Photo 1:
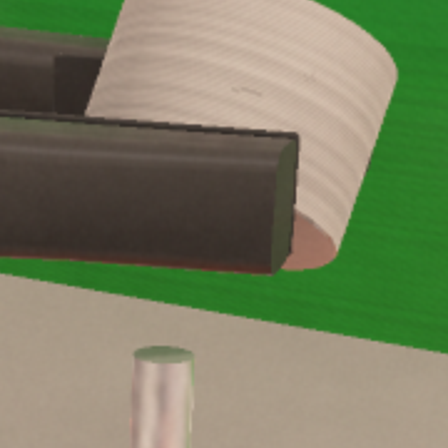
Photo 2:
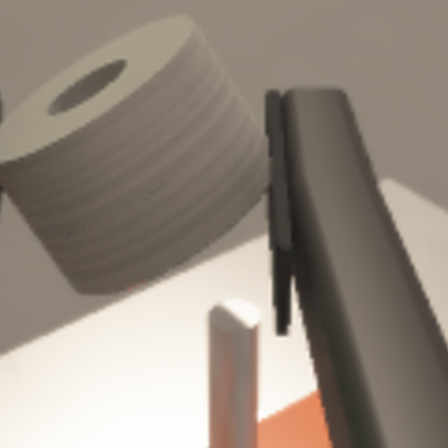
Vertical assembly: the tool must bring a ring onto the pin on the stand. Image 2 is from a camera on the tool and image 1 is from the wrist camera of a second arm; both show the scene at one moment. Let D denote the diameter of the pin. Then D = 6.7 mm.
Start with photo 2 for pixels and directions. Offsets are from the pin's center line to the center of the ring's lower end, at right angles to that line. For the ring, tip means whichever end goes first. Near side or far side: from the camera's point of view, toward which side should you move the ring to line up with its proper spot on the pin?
Near side
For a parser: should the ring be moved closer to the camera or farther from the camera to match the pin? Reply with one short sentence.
It should be moved closer to the camera.
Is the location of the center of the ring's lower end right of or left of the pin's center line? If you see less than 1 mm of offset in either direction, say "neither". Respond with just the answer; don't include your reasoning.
Left
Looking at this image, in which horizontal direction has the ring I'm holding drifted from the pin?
To the left.
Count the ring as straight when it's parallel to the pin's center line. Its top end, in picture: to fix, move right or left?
right
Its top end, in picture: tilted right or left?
left
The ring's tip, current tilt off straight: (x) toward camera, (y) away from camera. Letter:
x
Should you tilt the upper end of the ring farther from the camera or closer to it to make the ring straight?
closer
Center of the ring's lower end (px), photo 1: (200, 214)
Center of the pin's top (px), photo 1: (163, 354)
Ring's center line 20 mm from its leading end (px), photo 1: (260, 38)
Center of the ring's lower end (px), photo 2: (174, 219)
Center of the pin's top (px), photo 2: (233, 315)
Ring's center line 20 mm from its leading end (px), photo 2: (87, 88)
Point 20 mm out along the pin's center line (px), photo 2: (234, 181)
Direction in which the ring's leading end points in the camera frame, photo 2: [0.52, 0.80, 0.31]
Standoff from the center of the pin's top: 13.6 mm
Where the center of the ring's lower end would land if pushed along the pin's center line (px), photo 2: (176, 309)
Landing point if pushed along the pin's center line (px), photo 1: (193, 338)
